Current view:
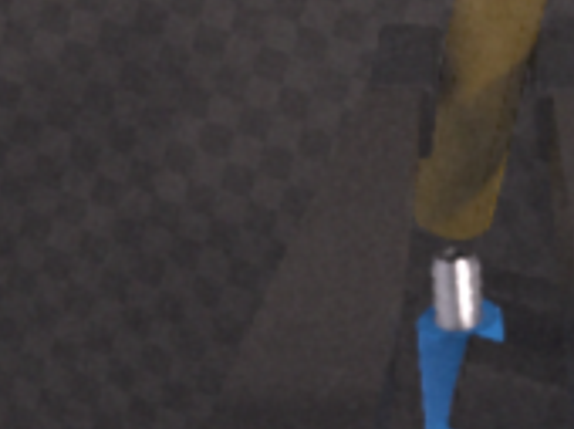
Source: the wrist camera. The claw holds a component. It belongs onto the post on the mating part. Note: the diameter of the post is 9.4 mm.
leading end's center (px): [450, 213]
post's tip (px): [454, 253]
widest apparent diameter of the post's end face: 39 px
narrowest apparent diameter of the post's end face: 18 px
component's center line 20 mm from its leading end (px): [472, 121]
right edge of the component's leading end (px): [490, 218]
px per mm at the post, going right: 5.4

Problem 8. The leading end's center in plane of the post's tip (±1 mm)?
no
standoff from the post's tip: 7.1 mm
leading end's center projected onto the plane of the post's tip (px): [453, 249]
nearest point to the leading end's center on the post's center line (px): [451, 217]

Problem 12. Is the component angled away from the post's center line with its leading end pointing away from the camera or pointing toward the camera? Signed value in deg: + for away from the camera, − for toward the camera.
13

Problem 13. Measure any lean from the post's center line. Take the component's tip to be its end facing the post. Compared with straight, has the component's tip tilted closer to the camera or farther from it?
Farther from the camera.

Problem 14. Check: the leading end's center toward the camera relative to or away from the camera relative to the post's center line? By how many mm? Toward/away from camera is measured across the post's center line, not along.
1.7 mm away

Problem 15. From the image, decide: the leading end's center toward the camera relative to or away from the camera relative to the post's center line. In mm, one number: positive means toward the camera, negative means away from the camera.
-1.7

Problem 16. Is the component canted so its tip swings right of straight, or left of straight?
Left

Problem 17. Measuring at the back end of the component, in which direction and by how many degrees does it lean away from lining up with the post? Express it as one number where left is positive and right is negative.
-15°

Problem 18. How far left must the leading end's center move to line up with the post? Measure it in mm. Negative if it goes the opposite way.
-0.1
